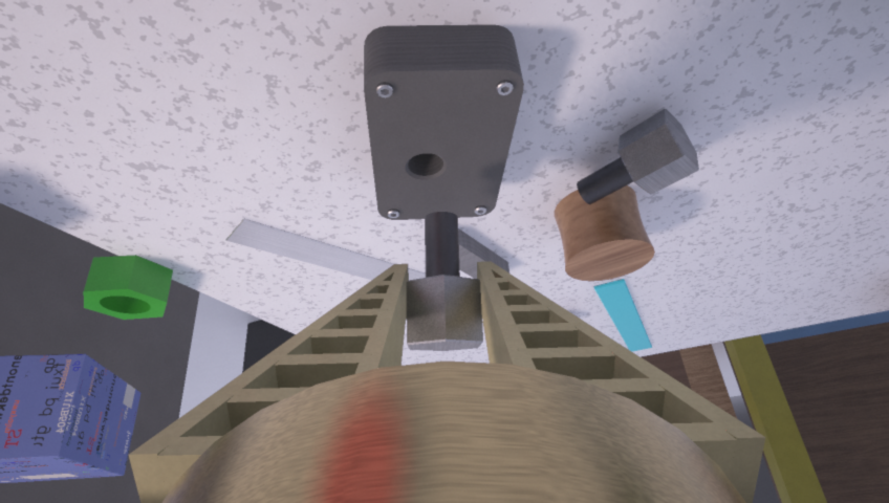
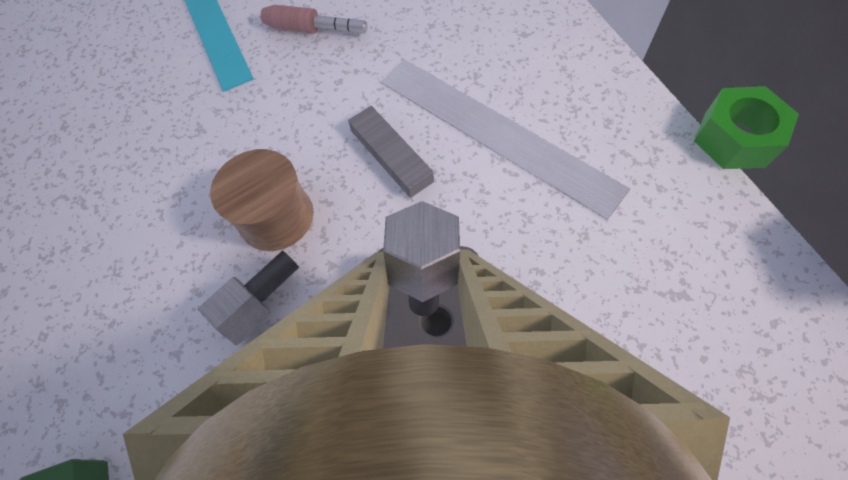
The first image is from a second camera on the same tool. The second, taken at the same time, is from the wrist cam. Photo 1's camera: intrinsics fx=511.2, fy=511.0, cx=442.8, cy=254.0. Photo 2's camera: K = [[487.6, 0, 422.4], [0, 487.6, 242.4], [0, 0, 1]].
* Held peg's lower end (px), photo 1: (441, 217)
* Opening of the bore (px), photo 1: (425, 167)
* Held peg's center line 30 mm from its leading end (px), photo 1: (443, 316)
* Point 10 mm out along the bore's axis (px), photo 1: (427, 192)
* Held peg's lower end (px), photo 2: (423, 302)
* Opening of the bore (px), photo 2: (436, 320)
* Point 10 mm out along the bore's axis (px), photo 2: (435, 312)
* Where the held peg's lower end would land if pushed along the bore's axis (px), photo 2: (426, 318)
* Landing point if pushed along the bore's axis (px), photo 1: (436, 167)
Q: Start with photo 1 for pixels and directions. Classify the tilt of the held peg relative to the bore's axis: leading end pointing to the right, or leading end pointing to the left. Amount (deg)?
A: Right, 3°
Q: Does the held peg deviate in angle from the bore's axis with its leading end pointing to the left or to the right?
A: Right
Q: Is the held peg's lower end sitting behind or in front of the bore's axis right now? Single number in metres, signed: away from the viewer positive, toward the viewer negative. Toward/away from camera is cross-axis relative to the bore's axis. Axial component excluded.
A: 0.0009
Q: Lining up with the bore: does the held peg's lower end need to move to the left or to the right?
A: Left
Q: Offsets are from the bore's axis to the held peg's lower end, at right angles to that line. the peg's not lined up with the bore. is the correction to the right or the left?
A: to the left
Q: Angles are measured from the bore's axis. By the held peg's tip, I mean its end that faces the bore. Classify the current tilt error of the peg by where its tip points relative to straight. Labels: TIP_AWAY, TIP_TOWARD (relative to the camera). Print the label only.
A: TIP_TOWARD
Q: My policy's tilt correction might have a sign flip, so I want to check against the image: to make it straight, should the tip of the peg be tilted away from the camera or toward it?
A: The tip should be tilted away from the camera.
